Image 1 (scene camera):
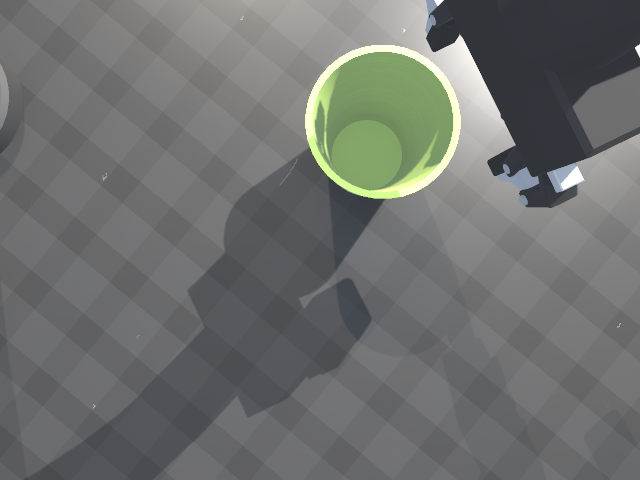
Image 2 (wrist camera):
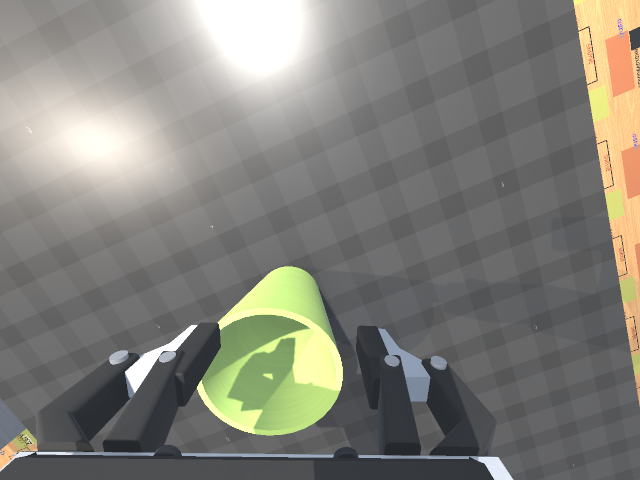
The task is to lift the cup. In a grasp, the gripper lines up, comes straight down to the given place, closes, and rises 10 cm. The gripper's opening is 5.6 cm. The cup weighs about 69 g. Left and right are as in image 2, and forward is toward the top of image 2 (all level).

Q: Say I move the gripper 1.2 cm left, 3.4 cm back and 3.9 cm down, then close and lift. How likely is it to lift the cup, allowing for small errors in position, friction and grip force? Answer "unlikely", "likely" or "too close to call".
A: unlikely

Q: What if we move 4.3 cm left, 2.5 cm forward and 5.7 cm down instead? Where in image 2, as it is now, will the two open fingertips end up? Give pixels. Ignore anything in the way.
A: [183, 244] and [274, 246]

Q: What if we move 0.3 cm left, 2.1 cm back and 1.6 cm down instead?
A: [231, 355] and [344, 357]
